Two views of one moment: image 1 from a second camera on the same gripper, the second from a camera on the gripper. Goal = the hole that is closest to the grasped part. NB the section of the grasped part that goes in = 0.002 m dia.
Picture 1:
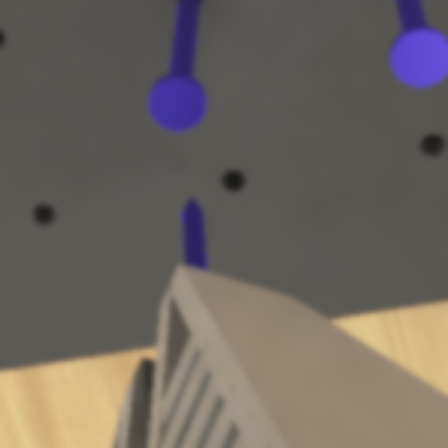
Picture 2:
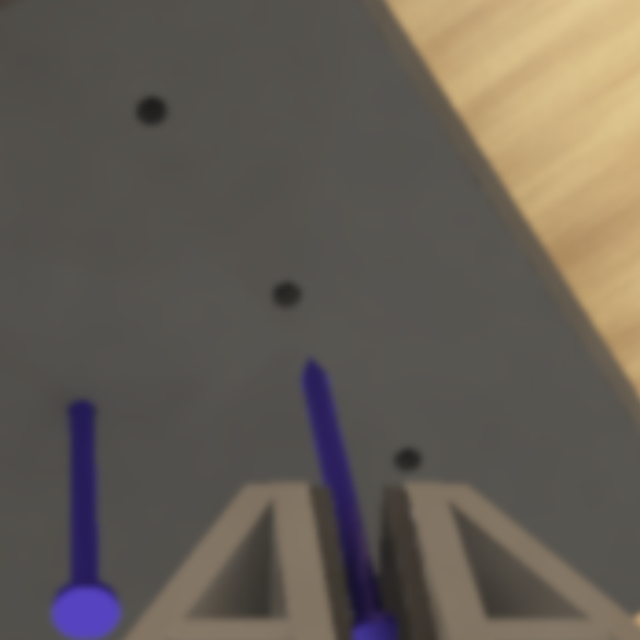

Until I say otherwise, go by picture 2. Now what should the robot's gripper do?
Tilt the grasped part's back end 4° farther from the camera, pivoting on its tip. Shift the grasped part 0.8 mm left and 3.7 mm closer to the camera. Then slide it straight in.
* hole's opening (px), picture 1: [233, 180]
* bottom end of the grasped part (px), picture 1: [191, 197]
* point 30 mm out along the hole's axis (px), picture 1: [226, 356]
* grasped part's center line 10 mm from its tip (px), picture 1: [195, 253]
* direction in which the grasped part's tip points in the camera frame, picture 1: [0.05, -0.43, 0.90]
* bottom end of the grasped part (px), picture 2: [309, 358]
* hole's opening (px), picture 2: [286, 295]
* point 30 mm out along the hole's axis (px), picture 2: [335, 549]
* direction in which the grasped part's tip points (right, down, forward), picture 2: [-0.04, -0.43, 0.90]
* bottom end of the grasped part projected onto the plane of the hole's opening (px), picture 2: [304, 334]
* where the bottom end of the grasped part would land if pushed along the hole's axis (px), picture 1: [192, 181]
